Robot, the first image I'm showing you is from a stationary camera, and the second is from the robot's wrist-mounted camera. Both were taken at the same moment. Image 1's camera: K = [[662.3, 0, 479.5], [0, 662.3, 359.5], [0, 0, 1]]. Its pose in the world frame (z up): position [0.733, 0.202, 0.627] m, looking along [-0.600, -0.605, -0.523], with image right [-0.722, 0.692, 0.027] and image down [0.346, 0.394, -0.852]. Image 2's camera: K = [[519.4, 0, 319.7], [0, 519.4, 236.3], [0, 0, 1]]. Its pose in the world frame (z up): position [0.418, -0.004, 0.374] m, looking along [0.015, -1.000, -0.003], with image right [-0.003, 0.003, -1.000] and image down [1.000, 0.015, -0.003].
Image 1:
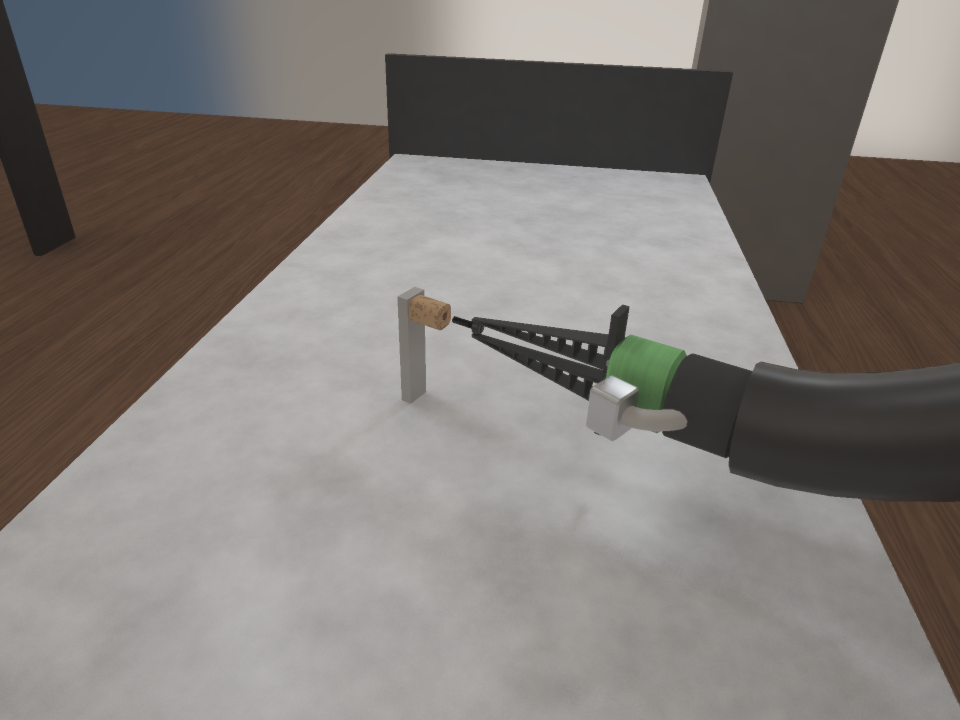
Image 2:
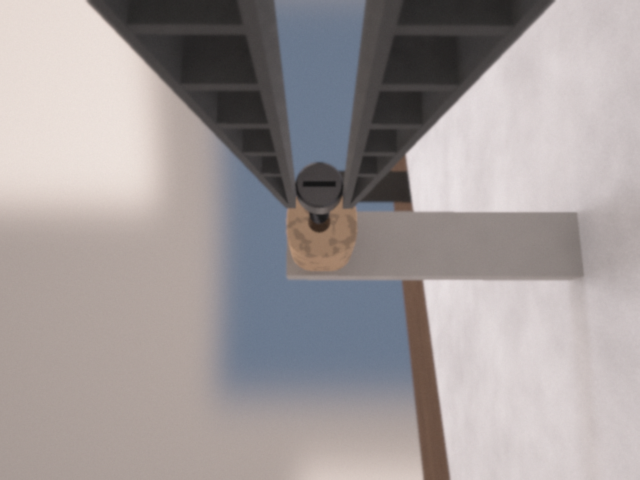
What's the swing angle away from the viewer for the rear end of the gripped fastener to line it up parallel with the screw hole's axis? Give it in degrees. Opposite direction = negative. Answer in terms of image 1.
0
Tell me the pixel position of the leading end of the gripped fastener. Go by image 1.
(453, 319)
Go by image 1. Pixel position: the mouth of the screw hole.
(444, 316)
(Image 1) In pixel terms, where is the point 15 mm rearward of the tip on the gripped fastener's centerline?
(469, 324)
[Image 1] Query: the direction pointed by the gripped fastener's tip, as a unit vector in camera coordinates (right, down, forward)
[-0.84, -0.30, 0.45]
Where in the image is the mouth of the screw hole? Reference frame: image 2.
(319, 221)
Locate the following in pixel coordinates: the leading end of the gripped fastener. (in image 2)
(319, 214)
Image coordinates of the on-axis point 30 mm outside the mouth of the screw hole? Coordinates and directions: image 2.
(319, 191)
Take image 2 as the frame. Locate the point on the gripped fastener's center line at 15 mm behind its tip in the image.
(319, 198)
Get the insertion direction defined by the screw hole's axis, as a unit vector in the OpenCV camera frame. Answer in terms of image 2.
[0.00, 0.22, 0.98]
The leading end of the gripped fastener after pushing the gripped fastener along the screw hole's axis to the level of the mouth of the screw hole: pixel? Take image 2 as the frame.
(319, 222)
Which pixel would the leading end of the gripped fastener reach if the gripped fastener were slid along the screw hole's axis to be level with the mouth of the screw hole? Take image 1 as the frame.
(444, 316)
